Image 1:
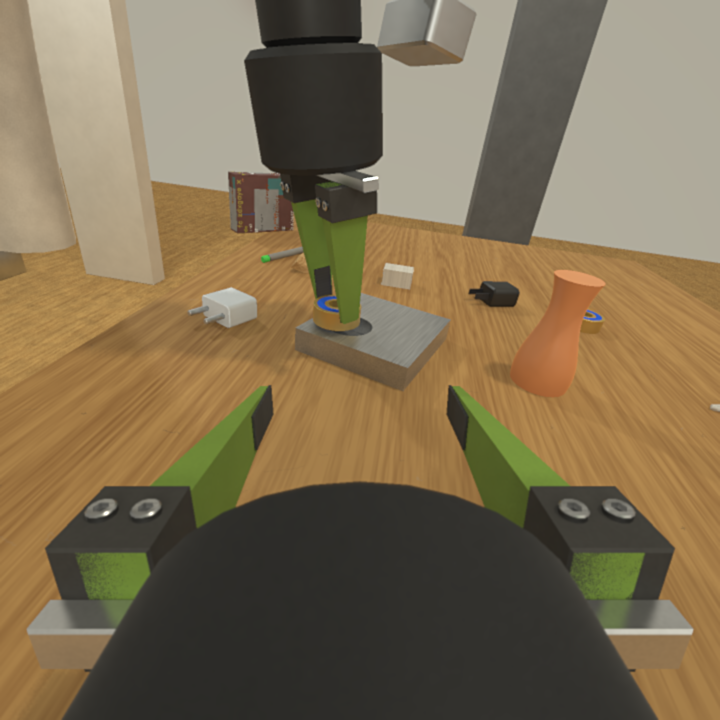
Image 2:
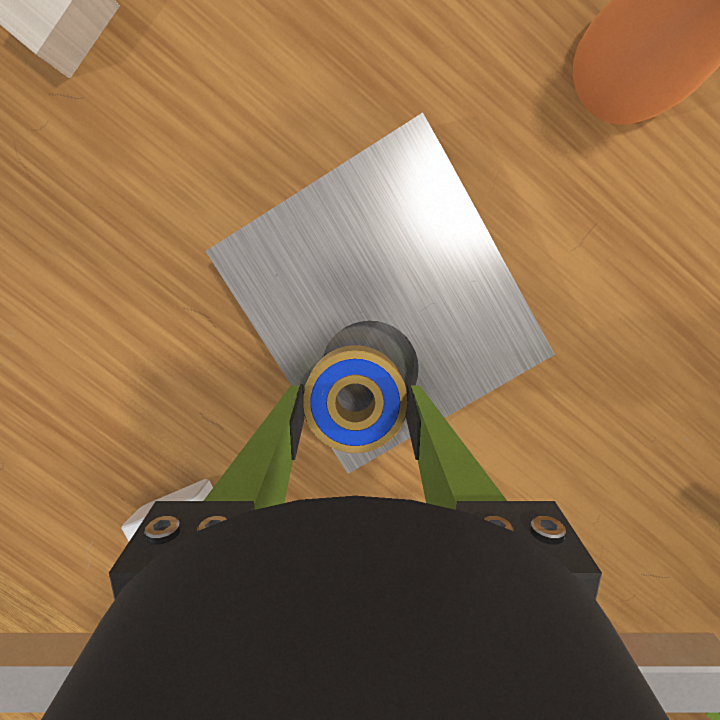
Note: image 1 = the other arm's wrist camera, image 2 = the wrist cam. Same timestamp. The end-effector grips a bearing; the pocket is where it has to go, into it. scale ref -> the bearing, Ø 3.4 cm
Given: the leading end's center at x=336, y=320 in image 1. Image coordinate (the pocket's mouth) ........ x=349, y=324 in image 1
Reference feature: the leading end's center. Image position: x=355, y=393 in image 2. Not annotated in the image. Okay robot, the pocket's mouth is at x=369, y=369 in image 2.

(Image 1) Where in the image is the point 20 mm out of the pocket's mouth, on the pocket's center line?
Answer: x=351, y=299
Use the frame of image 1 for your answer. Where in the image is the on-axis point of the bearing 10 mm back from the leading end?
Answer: x=337, y=307
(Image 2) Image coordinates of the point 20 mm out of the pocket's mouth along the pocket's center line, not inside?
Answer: x=371, y=381
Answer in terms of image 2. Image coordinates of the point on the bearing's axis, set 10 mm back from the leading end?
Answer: x=355, y=400
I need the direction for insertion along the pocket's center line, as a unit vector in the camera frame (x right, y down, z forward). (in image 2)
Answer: [0.00, -0.15, 0.99]
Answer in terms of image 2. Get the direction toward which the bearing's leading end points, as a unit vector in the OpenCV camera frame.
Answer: [0.00, -0.16, 0.99]
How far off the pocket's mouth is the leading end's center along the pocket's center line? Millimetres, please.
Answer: 3 mm
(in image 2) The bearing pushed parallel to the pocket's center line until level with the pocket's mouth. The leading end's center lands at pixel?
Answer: x=355, y=391
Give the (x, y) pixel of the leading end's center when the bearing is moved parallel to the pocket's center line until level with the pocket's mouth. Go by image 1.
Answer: x=336, y=323
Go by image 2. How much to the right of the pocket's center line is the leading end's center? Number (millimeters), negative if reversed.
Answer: -5
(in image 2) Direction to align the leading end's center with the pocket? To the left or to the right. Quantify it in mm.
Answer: 5 mm right
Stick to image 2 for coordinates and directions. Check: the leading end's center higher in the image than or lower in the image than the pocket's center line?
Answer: lower
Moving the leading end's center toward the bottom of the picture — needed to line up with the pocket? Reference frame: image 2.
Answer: no
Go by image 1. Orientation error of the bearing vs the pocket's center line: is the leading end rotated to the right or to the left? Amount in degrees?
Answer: 0 deg
